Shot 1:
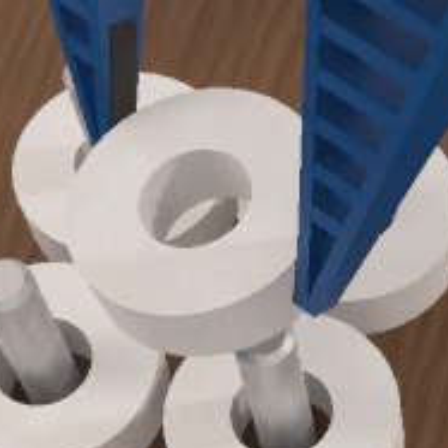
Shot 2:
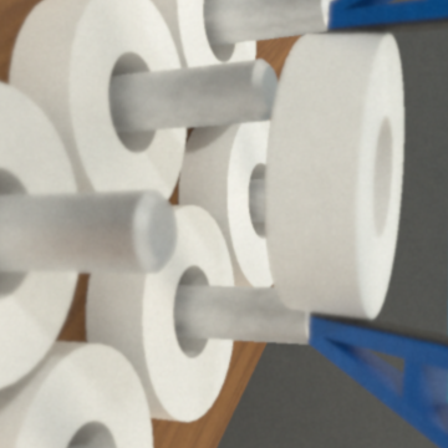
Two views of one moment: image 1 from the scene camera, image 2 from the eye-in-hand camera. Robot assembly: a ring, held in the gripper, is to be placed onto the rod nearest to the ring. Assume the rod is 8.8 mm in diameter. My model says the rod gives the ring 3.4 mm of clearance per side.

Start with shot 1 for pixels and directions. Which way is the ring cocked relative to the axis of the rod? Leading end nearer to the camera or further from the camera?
Nearer

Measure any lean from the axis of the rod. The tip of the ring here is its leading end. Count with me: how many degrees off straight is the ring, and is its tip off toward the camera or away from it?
2 degrees, toward the camera.

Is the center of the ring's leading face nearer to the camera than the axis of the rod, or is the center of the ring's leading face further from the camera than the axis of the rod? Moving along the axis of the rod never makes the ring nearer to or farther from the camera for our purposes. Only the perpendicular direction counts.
Further

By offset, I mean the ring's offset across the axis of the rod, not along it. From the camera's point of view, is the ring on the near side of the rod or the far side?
The far side.

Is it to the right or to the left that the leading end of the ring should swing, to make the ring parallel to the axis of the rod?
Left

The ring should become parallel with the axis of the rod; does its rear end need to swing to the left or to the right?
Right
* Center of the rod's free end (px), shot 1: [262, 334]
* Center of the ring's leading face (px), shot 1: [217, 244]
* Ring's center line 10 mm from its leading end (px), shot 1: [195, 199]
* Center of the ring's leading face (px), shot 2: [302, 171]
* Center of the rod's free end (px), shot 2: [270, 89]
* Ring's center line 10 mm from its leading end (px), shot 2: [380, 176]
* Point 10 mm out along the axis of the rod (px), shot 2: [341, 82]
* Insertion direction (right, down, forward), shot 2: [-0.87, 0.05, 0.49]
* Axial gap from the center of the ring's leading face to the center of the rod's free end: 5.5 mm
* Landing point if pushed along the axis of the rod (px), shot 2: [263, 173]
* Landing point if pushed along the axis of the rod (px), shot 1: [223, 267]
